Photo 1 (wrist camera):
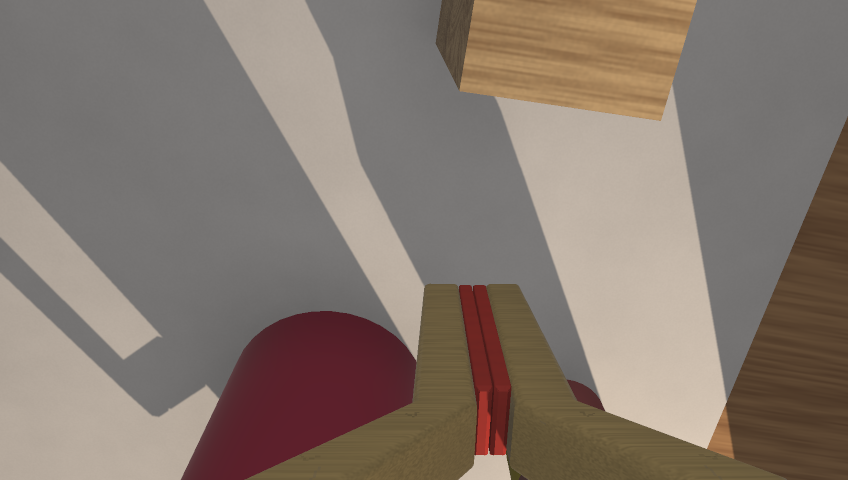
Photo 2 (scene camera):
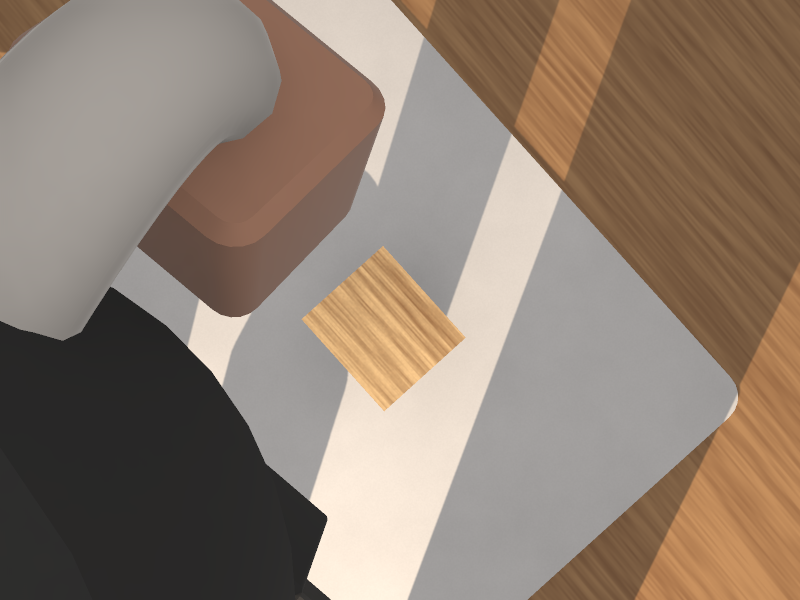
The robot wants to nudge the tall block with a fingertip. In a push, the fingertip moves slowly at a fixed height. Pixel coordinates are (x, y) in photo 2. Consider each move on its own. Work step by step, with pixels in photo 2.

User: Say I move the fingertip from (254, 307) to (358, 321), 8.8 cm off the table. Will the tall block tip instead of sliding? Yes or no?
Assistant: Center of mass: (387, 325)
The push is 8.8 cm up, and the edge of the base is 2.2 cm past the center of mass.
Tipping takes table friction over about 0.2, and most tables have more.
Answer: Yes

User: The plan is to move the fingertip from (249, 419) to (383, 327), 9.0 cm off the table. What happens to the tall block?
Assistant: Center of mass: (387, 325)
The push is 9.0 cm up, and the edge of the base is 1.5 cm past the center of mass.
Tipping takes table friction over about 0.2, and most tables have more.
Answer: It starts to tip over.
